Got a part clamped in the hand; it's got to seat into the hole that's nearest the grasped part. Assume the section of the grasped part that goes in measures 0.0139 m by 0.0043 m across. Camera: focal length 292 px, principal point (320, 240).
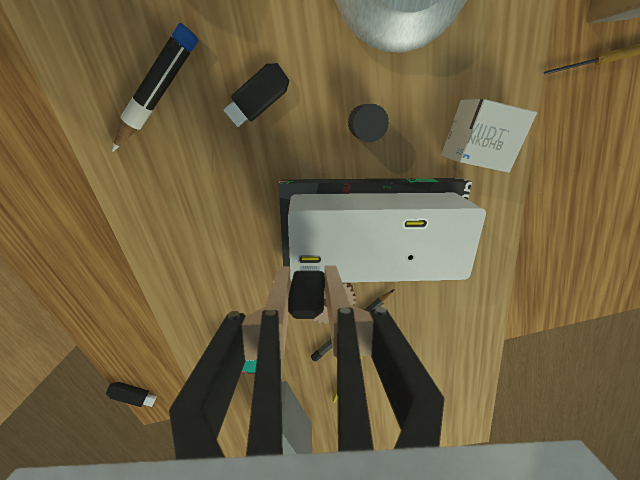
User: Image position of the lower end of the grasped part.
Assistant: (310, 268)

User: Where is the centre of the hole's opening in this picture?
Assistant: (310, 259)

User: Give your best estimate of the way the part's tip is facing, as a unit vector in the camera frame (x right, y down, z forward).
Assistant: [0.04, -0.42, 0.91]

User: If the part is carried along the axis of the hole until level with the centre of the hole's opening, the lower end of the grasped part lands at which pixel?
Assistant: (310, 264)

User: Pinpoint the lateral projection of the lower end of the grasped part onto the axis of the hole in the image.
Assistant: (310, 263)

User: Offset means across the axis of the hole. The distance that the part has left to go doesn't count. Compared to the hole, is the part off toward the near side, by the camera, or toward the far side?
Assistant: Toward the far side, 3.5 mm.

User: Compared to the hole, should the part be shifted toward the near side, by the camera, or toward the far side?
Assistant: Toward the near side, 3.5 mm.

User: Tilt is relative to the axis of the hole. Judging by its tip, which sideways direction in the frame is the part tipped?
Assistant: Right

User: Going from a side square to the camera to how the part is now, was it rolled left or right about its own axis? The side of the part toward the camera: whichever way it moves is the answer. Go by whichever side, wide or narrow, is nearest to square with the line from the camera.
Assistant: Left
